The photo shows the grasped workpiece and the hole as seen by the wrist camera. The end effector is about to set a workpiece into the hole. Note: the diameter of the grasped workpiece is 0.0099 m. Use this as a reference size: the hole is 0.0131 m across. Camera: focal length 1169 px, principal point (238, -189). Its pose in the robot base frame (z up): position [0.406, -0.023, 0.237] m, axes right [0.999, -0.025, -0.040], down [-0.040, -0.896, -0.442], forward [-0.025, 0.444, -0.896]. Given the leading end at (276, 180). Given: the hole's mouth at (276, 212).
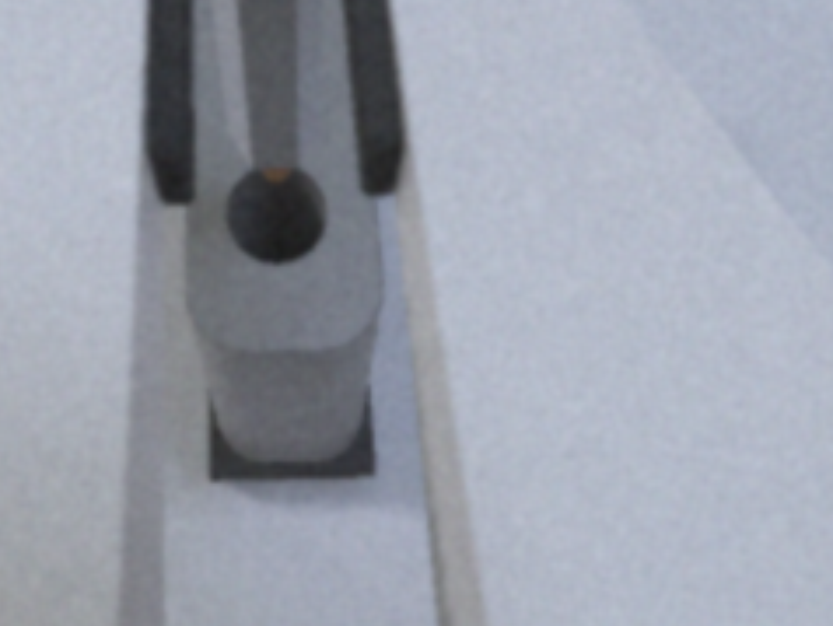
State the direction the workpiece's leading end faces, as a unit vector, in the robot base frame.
[0.00, -0.20, -0.98]
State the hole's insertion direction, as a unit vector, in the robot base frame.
[0.00, -0.20, -0.98]
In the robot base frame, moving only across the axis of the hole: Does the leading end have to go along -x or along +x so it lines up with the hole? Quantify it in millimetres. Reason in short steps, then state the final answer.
Move right ≈ -0.2 mm, along [1.00, 0.02, 0.00]
Move to the far side ≈ 0.8 mm, along [-0.02, 0.98, -0.20]
x: -0.2 × 1.0 + 0.8 × -0.02 = -0.2 mm
Answer: 0.2 mm -x
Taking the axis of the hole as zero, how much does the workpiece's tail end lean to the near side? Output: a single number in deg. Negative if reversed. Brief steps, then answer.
If it were straight, the workpiece would be seen about 21° from end-on
It's seen about 21° from end-on
Its tail end leans 21 - 21 = 0°
Answer: 0
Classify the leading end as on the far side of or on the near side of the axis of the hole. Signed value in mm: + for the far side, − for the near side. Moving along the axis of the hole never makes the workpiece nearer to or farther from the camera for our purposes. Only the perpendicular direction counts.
-0.8
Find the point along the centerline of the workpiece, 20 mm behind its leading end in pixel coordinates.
(273, 110)
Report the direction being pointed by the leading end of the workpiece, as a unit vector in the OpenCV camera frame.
[0.04, 0.62, 0.79]
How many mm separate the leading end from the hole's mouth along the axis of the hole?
13.2 mm
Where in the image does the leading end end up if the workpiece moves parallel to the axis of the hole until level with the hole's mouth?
(278, 218)
